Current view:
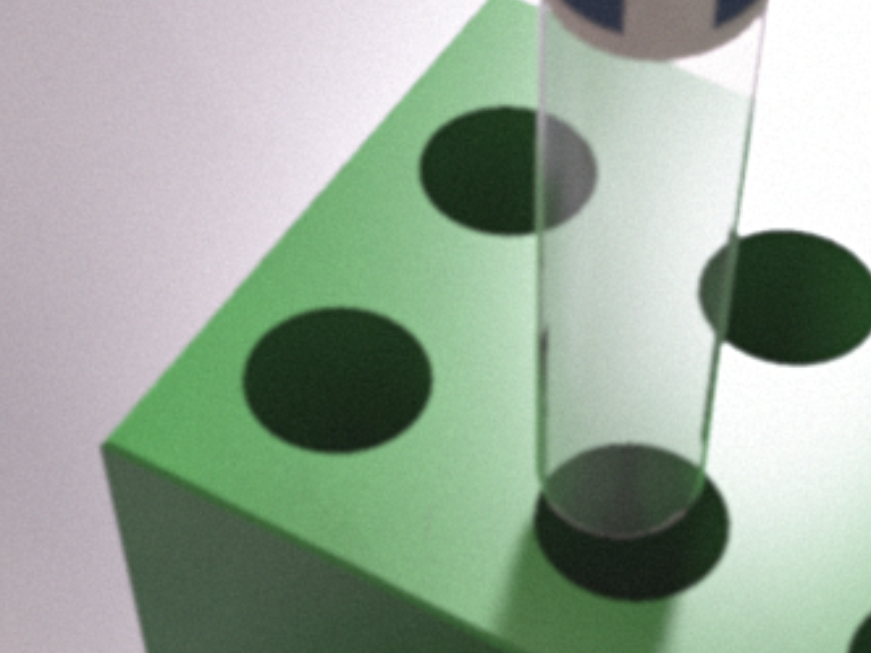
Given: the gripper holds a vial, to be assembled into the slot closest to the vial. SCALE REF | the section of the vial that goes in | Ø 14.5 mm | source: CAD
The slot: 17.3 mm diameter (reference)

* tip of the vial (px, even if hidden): [619, 469]
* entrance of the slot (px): [632, 520]
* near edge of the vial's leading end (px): [611, 534]
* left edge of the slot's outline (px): [533, 509]
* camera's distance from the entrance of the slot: 18.6 cm
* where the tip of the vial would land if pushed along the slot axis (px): [616, 500]
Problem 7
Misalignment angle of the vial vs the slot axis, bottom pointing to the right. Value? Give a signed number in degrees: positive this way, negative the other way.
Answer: 1
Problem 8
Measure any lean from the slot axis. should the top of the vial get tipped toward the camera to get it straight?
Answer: no
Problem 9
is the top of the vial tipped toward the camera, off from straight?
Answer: yes
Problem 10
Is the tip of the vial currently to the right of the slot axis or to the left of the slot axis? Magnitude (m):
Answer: 0.0016 m left
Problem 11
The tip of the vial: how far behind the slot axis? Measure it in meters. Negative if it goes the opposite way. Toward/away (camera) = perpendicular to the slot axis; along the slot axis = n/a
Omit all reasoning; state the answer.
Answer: 0.0020
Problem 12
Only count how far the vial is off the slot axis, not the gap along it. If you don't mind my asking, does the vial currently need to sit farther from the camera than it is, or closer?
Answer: closer
